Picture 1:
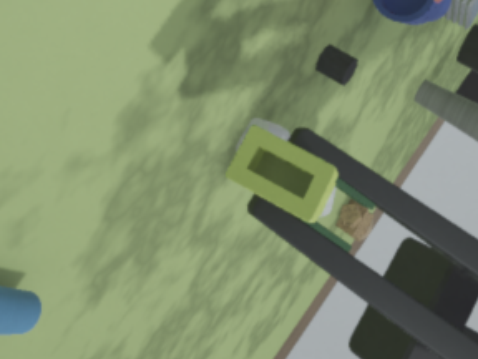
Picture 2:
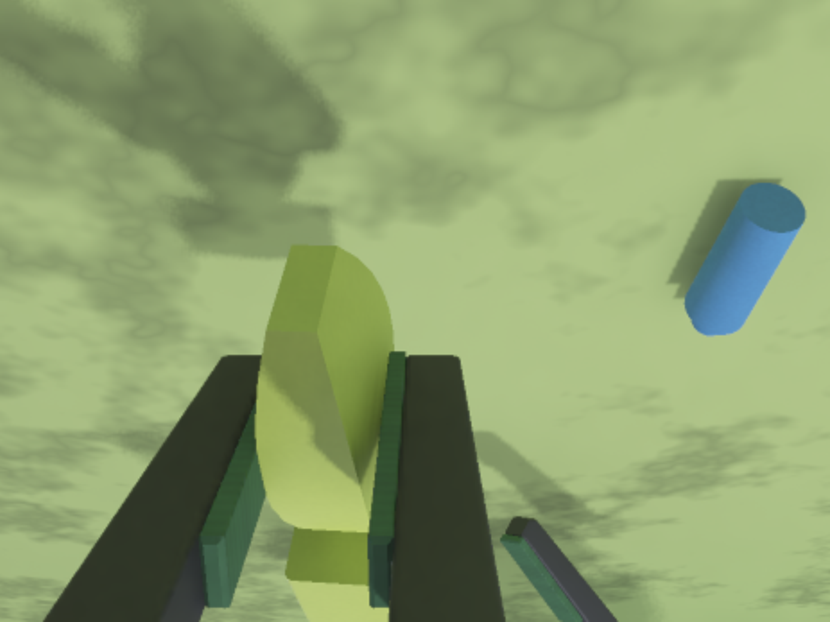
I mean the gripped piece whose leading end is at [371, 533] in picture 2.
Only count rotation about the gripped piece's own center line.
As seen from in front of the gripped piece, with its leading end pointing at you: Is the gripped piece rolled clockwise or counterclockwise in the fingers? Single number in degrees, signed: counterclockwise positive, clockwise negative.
5
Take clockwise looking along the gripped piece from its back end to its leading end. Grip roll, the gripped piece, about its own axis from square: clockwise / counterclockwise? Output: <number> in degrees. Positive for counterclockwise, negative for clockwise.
-5
